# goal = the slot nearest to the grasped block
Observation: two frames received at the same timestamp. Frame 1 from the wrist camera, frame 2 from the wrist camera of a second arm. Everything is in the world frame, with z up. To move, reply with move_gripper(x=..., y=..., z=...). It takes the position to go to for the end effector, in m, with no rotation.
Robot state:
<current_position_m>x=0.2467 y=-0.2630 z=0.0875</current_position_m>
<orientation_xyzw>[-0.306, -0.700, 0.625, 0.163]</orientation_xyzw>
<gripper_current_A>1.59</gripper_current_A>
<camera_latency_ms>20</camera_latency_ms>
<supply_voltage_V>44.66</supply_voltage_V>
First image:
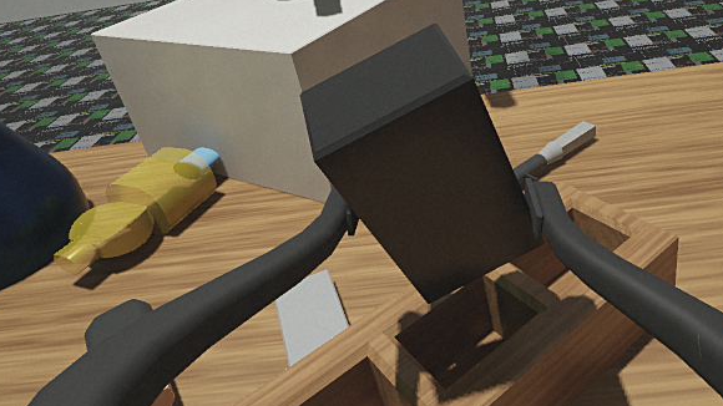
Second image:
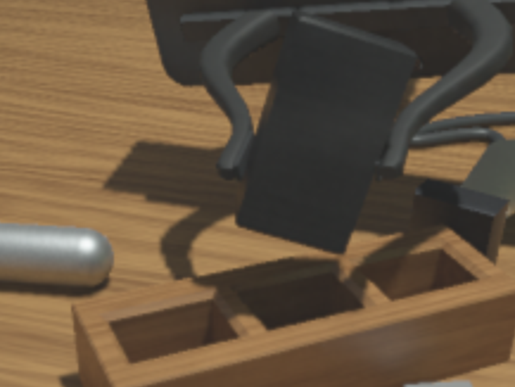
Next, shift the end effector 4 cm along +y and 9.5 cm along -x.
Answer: move_gripper(x=0.1517, y=-0.2230, z=0.0875)
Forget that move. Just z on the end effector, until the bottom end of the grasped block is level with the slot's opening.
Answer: move_gripper(x=0.2467, y=-0.2630, z=0.0645)
